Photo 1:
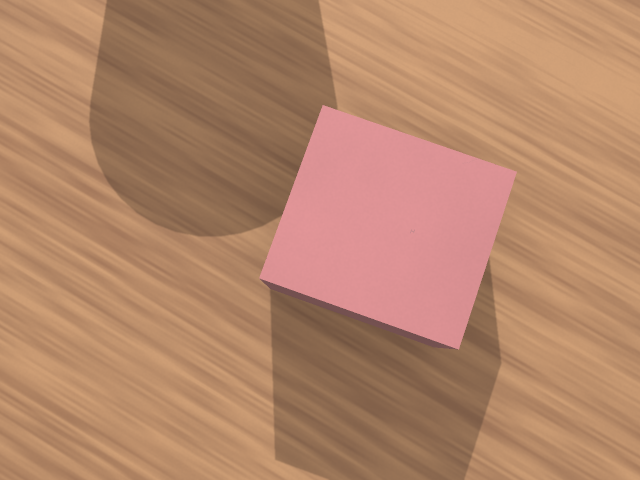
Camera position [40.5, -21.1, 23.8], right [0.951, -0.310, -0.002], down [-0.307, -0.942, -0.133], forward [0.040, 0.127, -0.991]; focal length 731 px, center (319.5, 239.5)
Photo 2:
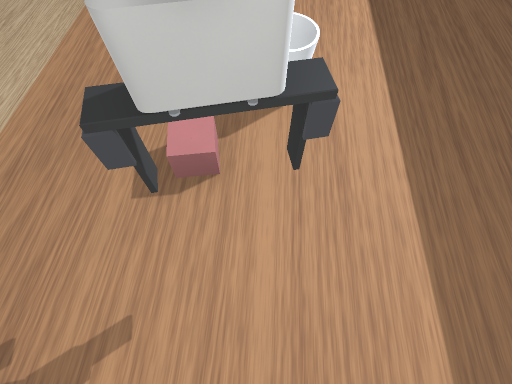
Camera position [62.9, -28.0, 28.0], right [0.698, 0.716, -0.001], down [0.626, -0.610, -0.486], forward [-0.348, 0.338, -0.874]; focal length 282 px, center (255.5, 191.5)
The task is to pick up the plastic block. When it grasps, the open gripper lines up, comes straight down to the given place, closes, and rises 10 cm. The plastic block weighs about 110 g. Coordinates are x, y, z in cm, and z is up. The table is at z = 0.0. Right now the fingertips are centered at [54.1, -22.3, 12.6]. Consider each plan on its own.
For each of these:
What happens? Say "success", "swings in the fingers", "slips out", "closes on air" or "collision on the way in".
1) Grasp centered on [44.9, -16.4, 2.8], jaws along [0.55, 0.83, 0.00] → collision on the way in
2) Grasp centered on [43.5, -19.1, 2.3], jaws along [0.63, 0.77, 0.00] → success
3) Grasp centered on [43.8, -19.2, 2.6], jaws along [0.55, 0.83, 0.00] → success
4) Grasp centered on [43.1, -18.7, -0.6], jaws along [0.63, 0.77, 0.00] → collision on the way in
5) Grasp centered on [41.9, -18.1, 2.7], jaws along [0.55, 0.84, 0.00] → success
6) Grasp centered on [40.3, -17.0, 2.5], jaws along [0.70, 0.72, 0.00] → slips out
